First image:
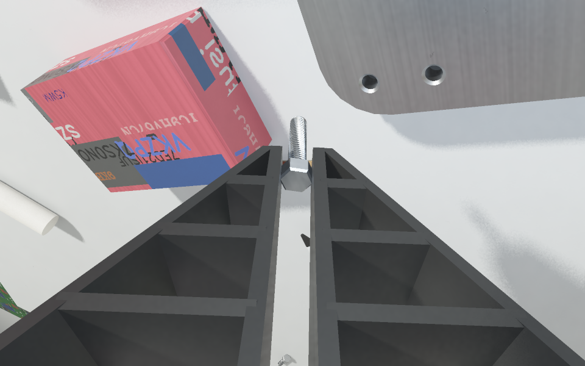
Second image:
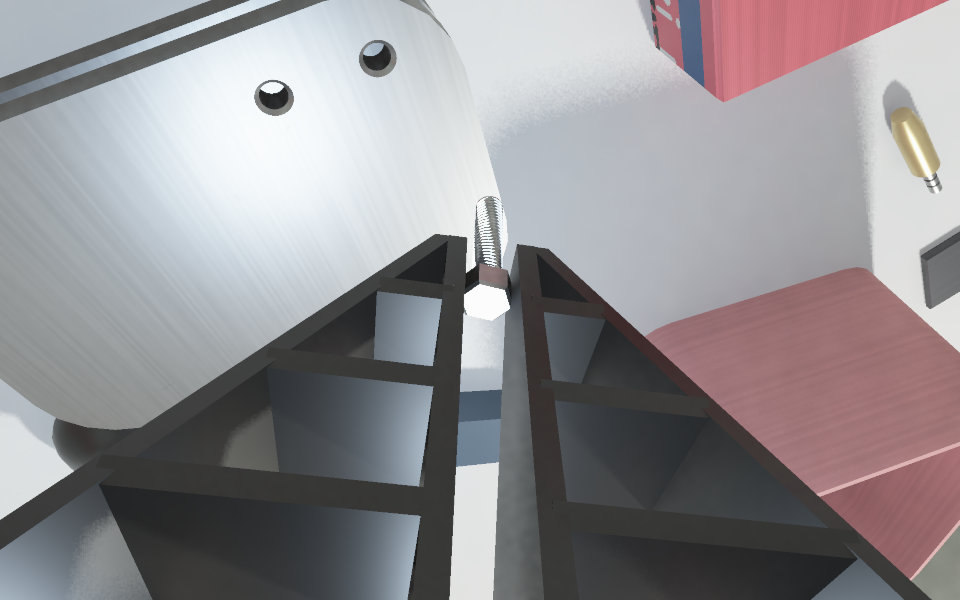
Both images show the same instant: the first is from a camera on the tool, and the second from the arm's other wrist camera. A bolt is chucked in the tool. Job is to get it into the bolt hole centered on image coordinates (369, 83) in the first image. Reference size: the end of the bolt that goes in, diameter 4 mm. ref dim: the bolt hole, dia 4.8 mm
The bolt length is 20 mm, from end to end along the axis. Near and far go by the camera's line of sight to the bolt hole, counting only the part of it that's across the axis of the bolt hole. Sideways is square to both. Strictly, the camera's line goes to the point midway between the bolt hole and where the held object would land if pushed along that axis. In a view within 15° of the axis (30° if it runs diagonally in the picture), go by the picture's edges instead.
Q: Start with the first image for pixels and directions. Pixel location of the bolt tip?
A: [298, 122]

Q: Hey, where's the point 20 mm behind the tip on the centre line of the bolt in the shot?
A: [296, 181]

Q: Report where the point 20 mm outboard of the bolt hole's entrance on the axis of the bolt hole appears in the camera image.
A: [351, 122]

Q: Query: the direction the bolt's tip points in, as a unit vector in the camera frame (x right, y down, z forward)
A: [0.03, -0.69, 0.72]

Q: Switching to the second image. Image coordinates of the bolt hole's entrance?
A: [377, 58]

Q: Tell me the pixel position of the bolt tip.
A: [489, 206]

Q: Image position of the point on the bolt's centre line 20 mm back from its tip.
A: [485, 302]

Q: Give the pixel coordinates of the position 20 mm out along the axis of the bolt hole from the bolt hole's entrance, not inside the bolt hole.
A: [404, 114]

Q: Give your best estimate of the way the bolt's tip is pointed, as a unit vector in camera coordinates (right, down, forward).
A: [0.03, -0.69, 0.72]

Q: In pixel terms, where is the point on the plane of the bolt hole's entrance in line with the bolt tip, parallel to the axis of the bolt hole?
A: [431, 100]

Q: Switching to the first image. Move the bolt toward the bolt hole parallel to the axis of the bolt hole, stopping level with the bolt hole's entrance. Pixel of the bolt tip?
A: [339, 54]

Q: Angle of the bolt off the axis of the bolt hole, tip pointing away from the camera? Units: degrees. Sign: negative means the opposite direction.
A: 9

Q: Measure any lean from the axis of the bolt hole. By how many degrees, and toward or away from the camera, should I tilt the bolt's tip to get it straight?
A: 9 degrees, toward the camera.

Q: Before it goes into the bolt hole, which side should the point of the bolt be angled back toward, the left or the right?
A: It should be angled back toward the right.

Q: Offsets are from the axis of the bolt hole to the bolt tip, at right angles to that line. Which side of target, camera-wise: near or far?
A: Near.

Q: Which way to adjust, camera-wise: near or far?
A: Far.

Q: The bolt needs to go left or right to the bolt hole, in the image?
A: Right

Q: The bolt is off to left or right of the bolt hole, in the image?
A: Left
